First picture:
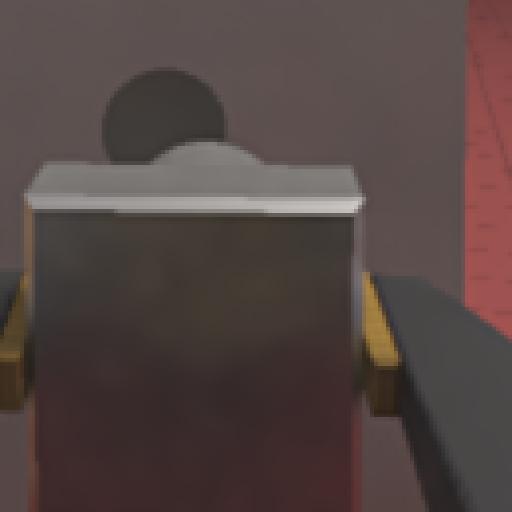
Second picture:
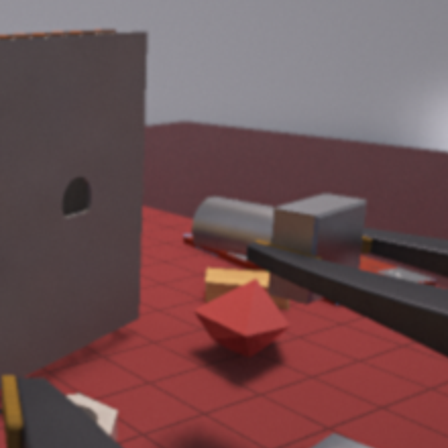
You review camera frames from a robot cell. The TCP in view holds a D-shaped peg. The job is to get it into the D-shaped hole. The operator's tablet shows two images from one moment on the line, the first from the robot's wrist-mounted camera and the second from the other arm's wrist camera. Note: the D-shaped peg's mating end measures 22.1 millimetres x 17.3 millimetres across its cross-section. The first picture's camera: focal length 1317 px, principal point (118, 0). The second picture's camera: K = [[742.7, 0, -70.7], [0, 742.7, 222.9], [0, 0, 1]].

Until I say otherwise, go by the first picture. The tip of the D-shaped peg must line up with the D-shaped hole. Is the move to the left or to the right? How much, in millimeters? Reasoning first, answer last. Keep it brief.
Tip at (207, 226), D-shaped hole at (164, 131)
Gap along the axis ≈ 64.4 mm
Pushed straight in, it lands at (161, 134)
Its miss has a component of 3.5 px to the left
Scale that way ≈ 5.59 px/mm
Offset = 3.5 / 5.59 = 0.6 mm
Answer: right, 0.6 mm

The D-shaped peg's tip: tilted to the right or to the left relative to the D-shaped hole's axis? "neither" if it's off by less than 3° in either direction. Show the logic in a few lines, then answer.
Tip at (207, 226)
50 mm back along its center line: (192, 362)
If it were straight, that would be at (276, 364)
The difference has a component of 83.1 px to the left
At about 10.81 px/mm, that's 83.1 / 10.81 = 7.7 mm
Its back end leans asin(7.7 / 50) = 9° that way, so its tip points to the right
Answer: right

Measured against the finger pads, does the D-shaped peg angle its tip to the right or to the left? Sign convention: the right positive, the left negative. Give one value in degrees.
+2

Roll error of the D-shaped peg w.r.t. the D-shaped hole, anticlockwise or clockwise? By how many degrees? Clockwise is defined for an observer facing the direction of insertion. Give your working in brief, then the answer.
Across its tip, its midline runs from (122, 224) to (292, 227)
Matched to the D-shaped hole, that would run from (122, 224) to (292, 227)
So it's rolled about 0°
Answer: 0°

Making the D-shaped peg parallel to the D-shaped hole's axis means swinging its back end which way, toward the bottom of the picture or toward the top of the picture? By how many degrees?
0°

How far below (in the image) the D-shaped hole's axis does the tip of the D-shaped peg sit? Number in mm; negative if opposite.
+0.6
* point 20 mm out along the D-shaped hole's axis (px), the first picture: (176, 153)
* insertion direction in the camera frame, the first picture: [-0.06, -0.08, 0.99]
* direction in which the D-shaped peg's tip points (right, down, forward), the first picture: [0.09, -0.08, 0.99]
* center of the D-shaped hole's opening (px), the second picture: (77, 200)
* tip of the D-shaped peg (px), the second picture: (209, 224)
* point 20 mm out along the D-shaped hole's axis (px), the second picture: (114, 207)
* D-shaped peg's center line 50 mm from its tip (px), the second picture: (336, 251)
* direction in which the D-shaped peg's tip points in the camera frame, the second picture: [-0.55, -0.18, 0.81]
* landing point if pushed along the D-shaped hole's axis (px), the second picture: (76, 202)
